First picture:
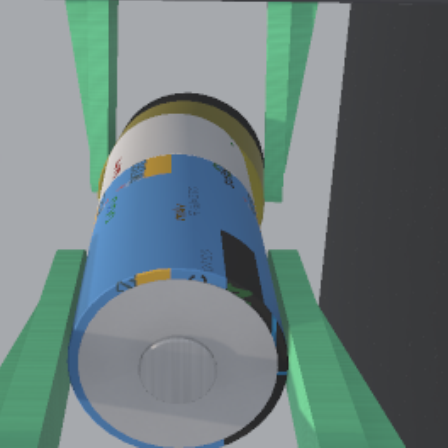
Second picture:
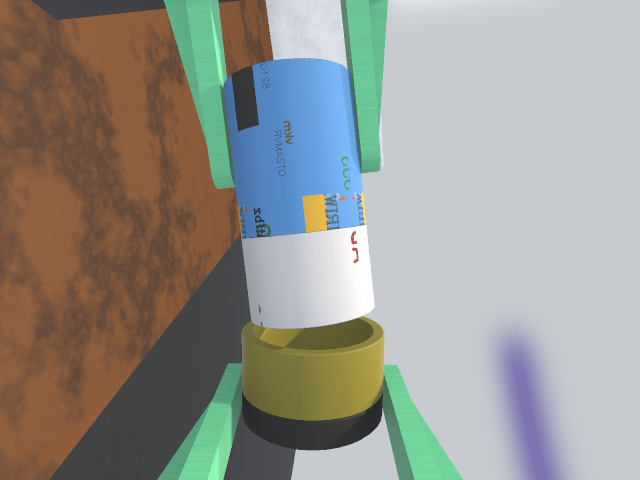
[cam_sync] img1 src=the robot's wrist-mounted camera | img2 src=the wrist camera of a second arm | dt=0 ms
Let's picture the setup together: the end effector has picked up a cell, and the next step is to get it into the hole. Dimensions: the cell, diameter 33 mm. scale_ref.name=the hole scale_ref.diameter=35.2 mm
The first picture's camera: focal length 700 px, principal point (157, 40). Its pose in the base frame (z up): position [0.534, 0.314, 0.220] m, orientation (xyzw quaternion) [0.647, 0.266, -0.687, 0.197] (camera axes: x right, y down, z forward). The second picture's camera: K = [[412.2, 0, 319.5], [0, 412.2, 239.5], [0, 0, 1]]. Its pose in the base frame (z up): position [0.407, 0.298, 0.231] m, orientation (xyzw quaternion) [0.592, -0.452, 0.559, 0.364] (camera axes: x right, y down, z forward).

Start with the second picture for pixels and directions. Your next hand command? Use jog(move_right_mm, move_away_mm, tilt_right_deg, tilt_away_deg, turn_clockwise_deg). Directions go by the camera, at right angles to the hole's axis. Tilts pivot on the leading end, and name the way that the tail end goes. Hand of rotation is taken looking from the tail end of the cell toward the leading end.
jog(0.1, 9.1, 7, -3, 0)
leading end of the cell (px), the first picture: (176, 179)
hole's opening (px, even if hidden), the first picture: (179, 201)
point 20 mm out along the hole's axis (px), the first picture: (168, 242)
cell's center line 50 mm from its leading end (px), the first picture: (177, 318)
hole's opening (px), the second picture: (313, 327)
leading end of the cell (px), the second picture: (313, 312)
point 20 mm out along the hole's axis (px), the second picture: (314, 260)
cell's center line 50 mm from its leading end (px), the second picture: (292, 124)
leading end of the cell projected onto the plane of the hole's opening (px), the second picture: (312, 338)
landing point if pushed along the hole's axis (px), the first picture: (179, 167)
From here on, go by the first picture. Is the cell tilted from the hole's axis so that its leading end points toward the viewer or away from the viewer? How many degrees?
toward, 1°
